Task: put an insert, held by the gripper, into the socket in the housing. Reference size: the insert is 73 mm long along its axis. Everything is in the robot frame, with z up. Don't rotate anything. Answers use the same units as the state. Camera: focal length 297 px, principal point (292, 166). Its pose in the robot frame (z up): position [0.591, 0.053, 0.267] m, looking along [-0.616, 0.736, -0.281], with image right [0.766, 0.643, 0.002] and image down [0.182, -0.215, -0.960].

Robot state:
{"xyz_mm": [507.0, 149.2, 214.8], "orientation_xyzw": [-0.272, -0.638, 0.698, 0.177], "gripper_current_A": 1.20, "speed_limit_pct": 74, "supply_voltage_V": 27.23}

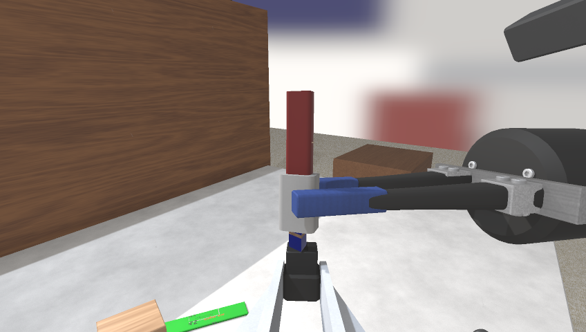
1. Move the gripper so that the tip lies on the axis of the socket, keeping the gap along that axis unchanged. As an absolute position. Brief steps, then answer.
Now at [507.0, 149.2, 214.8]
Move by [-0.1, 2.6, -0.3]
x: 507.0 - 0.1 = 506.9
y: 149.2 + 2.6 = 151.8
z: 214.8 - 0.3 = 214.5
So: [506.9, 151.8, 214.5]
